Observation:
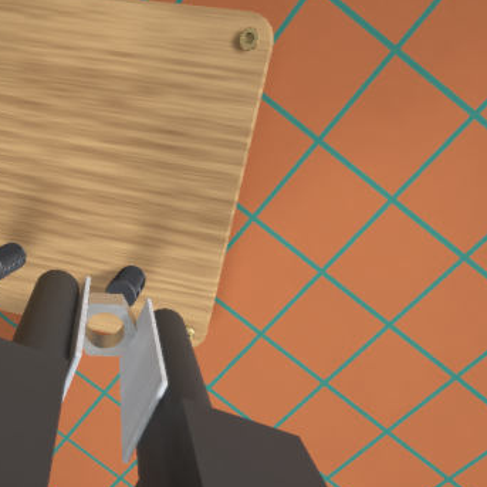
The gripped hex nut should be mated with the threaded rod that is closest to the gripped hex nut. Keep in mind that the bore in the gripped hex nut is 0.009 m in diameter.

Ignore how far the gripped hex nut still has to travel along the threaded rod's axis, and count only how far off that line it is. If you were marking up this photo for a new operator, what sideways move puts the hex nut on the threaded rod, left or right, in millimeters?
Right, 2.3 mm
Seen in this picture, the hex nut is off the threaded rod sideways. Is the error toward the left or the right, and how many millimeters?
Toward the left, 2.3 mm
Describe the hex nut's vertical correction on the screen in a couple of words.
Move it up
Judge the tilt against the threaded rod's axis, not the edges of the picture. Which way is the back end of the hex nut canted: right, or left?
It's canted right.
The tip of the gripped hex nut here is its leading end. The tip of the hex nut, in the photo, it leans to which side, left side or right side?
left
